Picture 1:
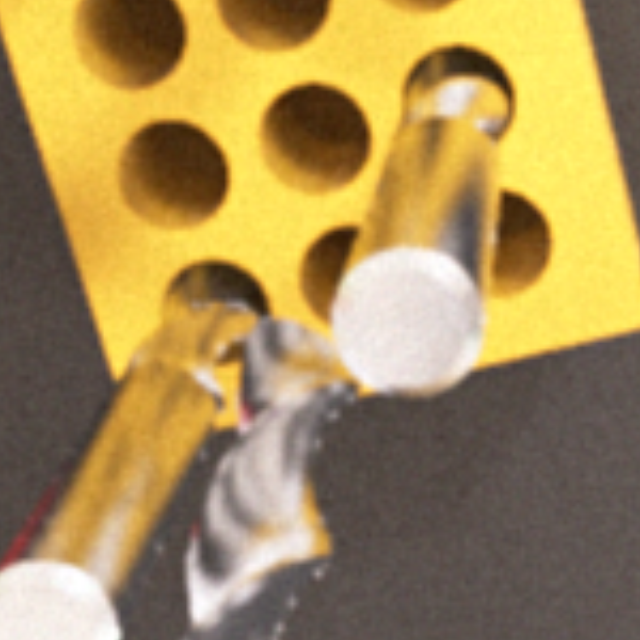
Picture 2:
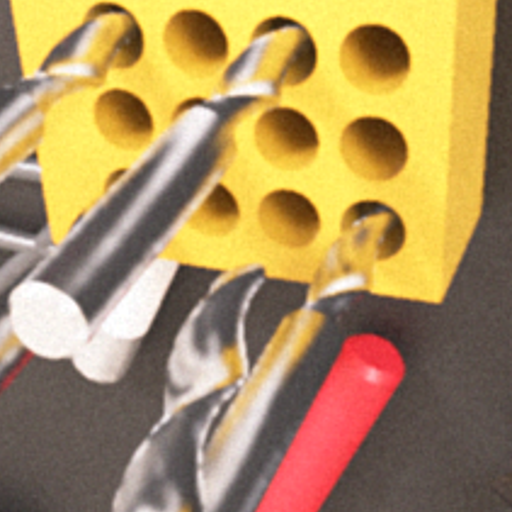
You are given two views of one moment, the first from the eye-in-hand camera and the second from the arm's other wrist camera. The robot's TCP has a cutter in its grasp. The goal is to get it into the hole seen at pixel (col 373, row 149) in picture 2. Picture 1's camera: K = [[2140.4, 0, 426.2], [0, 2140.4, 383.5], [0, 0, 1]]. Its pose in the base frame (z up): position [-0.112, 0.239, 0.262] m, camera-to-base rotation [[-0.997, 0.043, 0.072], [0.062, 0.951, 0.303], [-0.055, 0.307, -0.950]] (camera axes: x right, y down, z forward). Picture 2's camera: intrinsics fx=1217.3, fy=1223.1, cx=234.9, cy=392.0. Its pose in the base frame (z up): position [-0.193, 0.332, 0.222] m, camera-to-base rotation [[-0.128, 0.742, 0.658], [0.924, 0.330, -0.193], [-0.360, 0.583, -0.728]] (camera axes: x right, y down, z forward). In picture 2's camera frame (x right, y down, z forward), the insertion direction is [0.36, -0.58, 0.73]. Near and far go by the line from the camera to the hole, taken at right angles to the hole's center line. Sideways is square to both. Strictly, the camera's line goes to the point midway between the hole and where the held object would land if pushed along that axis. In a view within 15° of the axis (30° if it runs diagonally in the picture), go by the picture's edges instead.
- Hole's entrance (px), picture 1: (354, 278)
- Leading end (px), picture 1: (306, 355)
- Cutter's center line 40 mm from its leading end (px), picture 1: (249, 611)
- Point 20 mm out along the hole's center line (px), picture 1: (337, 329)
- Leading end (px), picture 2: (237, 283)
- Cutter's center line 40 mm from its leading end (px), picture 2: (171, 473)
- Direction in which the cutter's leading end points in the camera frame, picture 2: [0.20, -0.64, 0.74]
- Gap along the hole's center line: 49.6 mm
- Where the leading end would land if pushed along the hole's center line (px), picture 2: (339, 135)
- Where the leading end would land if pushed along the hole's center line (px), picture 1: (356, 221)
